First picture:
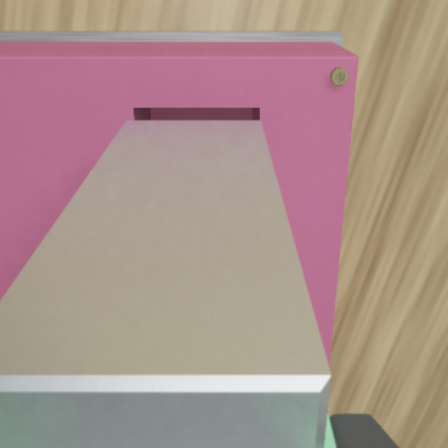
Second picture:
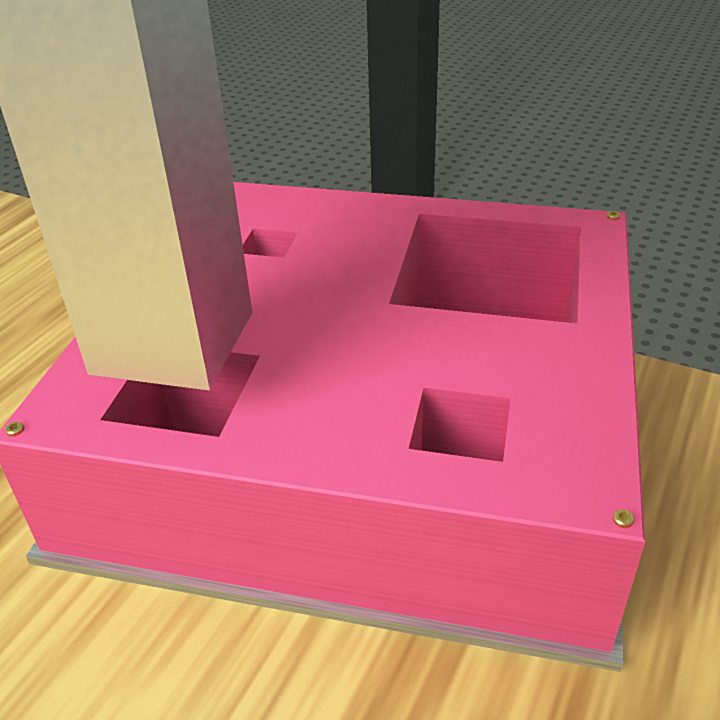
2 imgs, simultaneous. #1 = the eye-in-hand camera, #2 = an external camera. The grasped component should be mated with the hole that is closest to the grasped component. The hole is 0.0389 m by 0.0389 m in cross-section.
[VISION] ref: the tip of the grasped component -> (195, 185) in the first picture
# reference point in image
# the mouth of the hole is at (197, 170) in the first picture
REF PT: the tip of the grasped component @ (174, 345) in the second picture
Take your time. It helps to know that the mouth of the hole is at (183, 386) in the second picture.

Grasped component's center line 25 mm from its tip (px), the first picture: (191, 211)
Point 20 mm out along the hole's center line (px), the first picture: (195, 188)
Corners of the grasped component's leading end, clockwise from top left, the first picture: (131, 123), (256, 123), (253, 241), (139, 241)
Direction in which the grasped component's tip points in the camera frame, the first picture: [0.00, -0.48, 0.88]
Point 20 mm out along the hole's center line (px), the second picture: (172, 337)
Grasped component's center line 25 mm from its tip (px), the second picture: (158, 277)
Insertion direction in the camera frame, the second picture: [0.03, 0.77, 0.64]
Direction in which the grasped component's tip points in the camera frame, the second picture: [0.03, 0.77, 0.64]
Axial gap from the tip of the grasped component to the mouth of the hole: 17 mm
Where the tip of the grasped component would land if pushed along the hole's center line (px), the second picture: (183, 386)
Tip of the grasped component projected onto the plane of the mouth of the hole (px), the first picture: (197, 170)
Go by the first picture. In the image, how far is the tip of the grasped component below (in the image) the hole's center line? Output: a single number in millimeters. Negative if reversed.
0
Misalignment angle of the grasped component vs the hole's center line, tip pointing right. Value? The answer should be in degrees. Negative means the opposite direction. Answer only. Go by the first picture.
0
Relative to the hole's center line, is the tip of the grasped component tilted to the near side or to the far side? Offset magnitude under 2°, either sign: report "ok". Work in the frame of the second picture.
ok
